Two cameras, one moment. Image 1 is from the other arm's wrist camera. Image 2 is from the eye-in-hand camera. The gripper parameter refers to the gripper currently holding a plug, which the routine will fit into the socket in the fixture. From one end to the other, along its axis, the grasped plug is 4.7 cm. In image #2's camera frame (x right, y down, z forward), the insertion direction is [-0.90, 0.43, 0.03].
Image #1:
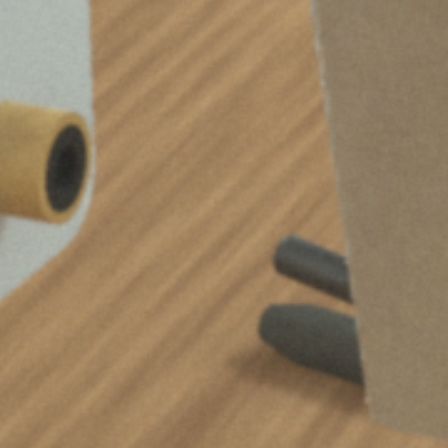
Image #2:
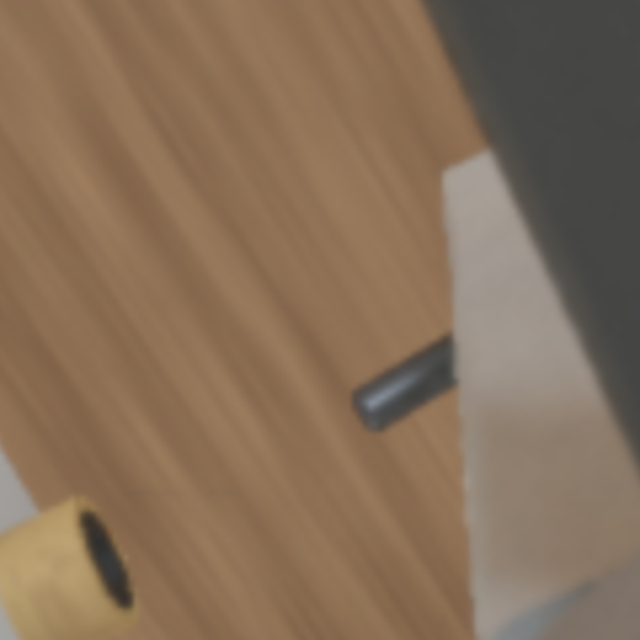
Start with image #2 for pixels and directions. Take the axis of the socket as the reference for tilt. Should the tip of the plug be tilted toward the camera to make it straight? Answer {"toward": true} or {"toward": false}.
{"toward": false}
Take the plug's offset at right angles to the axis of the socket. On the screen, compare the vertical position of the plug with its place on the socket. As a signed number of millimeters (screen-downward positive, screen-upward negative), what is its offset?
-1.7 mm
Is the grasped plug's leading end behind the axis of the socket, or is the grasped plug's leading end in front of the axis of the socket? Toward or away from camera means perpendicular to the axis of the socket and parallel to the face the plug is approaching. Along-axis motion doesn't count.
behind
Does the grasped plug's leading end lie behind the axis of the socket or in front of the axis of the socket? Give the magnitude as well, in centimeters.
0.42 cm behind
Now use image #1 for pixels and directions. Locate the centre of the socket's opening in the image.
(66, 168)
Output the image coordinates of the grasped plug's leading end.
(279, 251)
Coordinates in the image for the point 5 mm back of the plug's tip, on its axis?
(327, 271)
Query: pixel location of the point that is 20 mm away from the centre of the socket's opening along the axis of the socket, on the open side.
(259, 202)
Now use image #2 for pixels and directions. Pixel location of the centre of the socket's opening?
(106, 559)
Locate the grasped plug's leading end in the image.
(359, 415)
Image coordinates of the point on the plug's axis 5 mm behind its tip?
(413, 383)
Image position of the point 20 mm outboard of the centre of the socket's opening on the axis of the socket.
(340, 448)
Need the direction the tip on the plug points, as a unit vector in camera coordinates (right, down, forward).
[-0.85, 0.49, -0.20]
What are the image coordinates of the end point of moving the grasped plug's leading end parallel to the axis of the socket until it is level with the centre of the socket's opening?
(110, 534)
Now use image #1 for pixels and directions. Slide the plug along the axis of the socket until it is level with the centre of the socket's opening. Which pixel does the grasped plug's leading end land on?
(66, 213)
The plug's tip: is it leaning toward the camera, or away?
toward
